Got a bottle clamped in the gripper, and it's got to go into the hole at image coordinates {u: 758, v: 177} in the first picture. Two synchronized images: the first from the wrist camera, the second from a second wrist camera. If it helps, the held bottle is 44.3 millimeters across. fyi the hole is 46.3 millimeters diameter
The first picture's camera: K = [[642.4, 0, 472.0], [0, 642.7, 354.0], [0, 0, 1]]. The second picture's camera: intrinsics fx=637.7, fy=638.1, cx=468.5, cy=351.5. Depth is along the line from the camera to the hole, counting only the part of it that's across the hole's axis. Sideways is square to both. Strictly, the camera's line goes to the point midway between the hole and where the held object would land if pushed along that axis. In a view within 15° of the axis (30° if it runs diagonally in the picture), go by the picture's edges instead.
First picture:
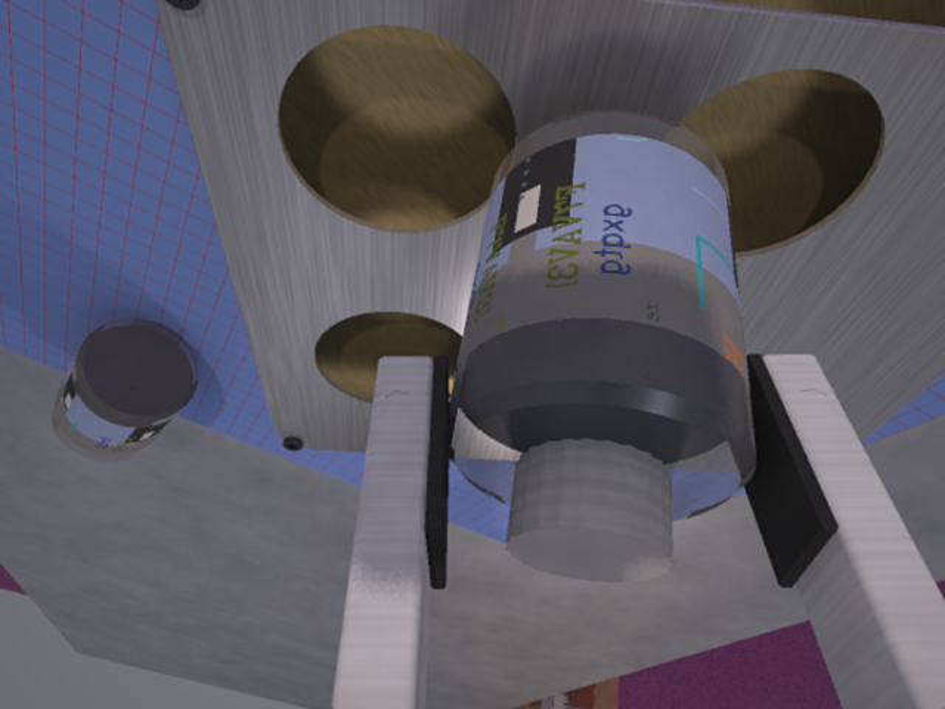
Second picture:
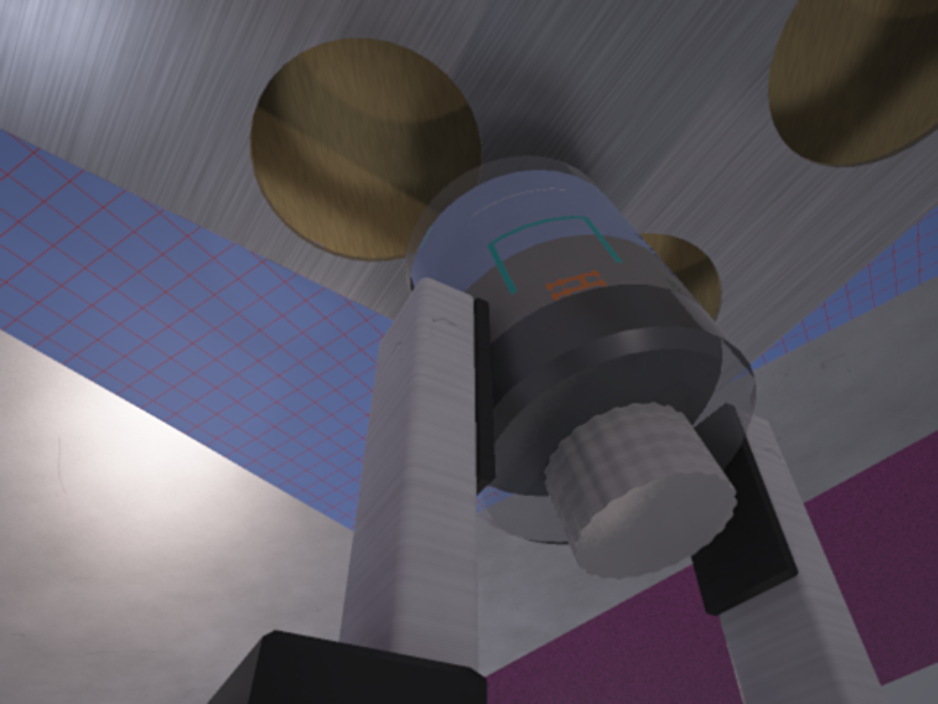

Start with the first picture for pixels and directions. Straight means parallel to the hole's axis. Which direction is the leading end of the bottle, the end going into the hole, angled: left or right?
right

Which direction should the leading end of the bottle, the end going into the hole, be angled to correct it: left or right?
left

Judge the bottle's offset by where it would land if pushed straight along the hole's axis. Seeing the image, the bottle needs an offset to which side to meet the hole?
The right

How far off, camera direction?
15.7 mm too close to the camera.
